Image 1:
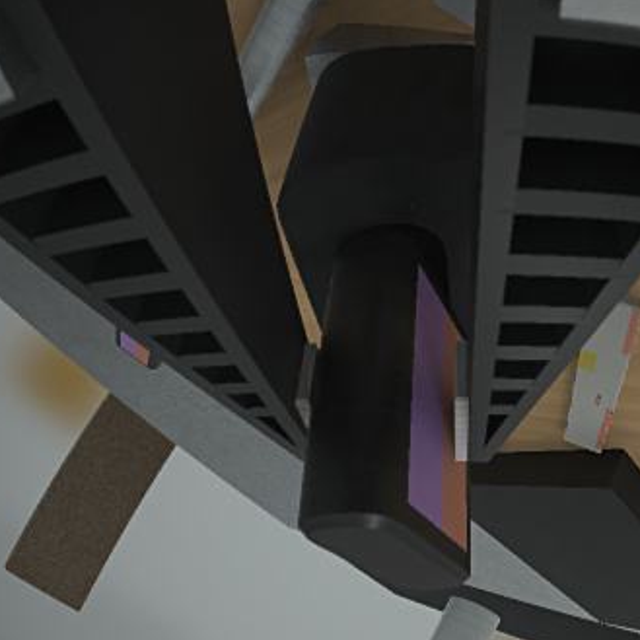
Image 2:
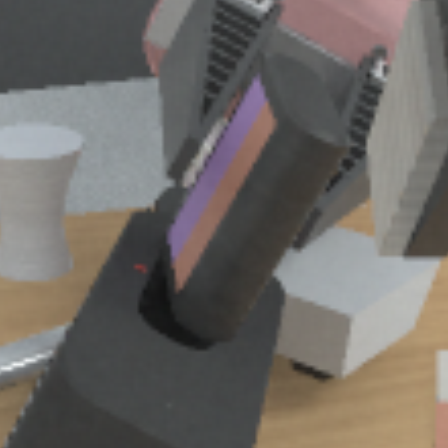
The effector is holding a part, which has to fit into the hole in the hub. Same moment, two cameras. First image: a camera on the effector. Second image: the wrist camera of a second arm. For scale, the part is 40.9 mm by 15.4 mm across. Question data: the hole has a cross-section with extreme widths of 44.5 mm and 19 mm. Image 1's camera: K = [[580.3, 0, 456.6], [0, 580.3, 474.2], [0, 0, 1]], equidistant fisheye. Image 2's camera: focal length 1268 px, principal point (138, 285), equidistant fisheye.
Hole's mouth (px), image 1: (404, 304)
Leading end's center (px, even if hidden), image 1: (407, 296)
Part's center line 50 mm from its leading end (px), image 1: (395, 539)
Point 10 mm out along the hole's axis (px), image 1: (402, 343)
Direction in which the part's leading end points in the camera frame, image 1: [0.00, -0.92, 0.40]
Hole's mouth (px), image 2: (187, 294)
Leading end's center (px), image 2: (193, 290)
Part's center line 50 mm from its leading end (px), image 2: (299, 109)
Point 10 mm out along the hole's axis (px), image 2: (207, 260)
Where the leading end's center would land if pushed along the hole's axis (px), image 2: (193, 291)
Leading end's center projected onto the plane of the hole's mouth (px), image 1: (408, 295)

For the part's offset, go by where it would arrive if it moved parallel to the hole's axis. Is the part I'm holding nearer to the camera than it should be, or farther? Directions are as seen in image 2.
It's farther than it should be.

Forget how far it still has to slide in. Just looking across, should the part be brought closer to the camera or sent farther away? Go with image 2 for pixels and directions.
closer

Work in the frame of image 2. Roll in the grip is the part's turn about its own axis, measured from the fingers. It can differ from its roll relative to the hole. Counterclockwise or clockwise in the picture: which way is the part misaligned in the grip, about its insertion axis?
counterclockwise

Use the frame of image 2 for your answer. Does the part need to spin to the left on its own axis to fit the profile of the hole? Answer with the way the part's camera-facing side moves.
Yes

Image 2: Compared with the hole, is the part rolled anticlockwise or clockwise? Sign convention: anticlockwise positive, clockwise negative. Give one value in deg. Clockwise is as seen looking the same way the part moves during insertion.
17

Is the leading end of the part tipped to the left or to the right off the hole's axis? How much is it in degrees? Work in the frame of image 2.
0°

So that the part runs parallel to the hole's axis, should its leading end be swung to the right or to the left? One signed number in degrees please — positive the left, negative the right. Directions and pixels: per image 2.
0
